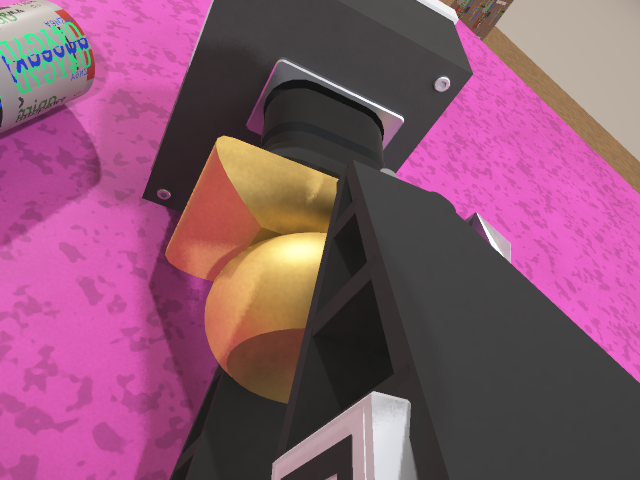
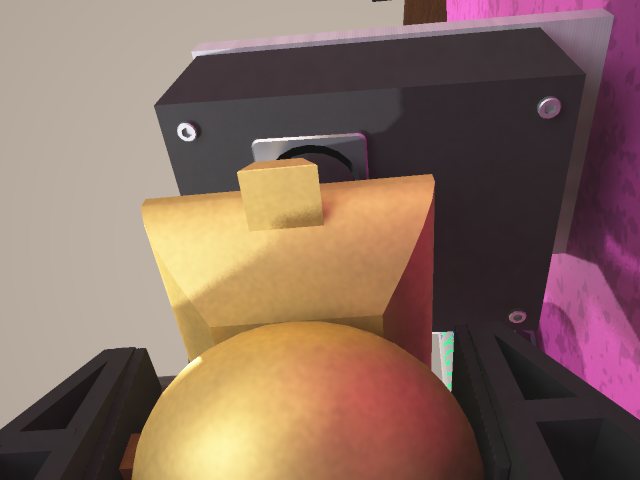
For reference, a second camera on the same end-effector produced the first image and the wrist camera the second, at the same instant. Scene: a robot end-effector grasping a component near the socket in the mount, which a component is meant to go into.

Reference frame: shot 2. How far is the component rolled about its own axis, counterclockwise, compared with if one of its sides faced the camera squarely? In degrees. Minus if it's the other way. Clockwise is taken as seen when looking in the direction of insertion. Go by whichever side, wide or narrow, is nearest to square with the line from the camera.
7
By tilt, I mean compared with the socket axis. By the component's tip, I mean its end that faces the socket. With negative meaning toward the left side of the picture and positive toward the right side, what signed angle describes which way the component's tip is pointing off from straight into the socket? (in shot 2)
-4°
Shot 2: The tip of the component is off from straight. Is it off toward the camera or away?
away
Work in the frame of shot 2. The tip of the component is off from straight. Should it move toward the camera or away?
toward
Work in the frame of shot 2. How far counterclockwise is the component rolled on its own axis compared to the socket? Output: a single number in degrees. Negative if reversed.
0
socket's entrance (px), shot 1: (324, 124)
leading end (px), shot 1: (324, 126)
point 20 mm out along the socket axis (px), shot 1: (323, 171)
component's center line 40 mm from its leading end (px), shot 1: (321, 244)
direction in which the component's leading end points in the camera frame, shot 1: [0.02, -0.76, 0.65]
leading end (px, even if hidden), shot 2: (316, 219)
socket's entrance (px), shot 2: (317, 216)
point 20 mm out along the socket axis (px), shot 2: (308, 277)
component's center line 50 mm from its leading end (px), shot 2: (311, 417)
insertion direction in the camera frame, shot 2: [0.08, -0.59, 0.81]
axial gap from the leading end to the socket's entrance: 1.1 mm
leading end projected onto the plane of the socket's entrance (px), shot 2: (317, 216)
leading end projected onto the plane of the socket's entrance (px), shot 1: (324, 124)
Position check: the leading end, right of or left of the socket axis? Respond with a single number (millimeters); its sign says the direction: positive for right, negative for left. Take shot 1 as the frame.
-0.1
